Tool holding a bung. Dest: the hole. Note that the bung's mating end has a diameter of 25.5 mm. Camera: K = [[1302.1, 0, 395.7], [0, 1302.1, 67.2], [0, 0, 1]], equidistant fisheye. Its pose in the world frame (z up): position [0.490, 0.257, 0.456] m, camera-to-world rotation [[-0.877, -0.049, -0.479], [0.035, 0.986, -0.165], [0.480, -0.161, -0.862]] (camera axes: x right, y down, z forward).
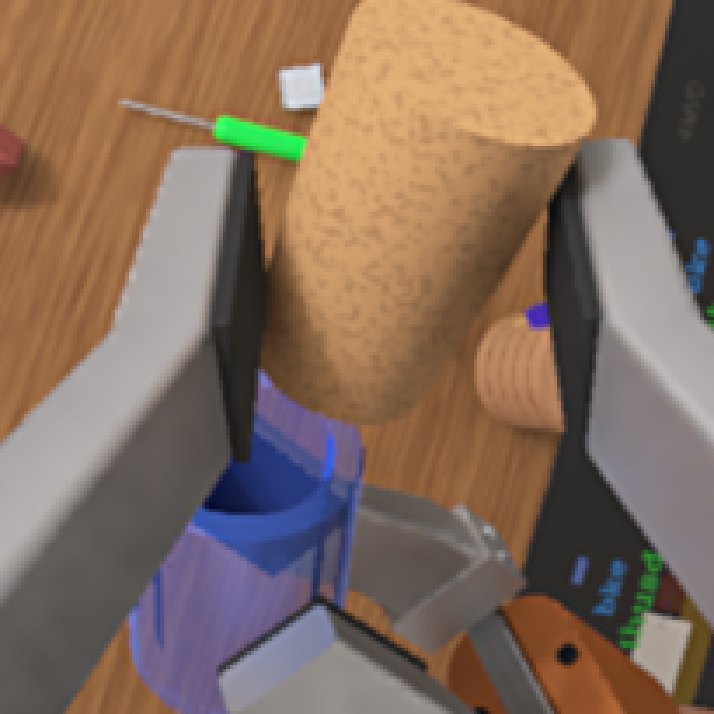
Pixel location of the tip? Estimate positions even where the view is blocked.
(339, 355)
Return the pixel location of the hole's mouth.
(243, 446)
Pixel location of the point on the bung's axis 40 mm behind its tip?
(466, 83)
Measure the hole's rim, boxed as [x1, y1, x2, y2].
[151, 383, 335, 515]
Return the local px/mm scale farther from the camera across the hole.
5.2
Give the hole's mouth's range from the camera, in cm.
18.3 cm
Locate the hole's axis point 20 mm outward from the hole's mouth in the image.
(248, 340)
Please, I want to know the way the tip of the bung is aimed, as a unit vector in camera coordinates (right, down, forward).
[-0.35, 0.82, 0.46]
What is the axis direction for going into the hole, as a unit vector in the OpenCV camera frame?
[-0.11, 0.87, 0.49]
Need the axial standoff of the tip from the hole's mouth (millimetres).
28 mm
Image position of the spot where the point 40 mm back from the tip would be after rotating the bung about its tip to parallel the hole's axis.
(373, 63)
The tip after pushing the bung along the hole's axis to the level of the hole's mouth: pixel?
(322, 509)
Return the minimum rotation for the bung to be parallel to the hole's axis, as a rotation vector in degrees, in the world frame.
[6, 9, 9]
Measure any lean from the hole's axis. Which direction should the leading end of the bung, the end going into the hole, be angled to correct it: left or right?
right
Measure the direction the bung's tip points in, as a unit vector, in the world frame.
[0.04, 0.72, -0.70]
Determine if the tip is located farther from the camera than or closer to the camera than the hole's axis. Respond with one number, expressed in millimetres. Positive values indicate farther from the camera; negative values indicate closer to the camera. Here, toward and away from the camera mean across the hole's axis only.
-10
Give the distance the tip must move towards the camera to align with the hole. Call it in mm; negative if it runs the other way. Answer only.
-10
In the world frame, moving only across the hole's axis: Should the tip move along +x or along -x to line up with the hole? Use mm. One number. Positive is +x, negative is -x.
6
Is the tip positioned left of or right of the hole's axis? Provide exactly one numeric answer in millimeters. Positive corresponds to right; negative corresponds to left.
11
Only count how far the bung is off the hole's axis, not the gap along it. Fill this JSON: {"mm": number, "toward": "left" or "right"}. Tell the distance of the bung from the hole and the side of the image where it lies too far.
{"mm": 11, "toward": "right"}
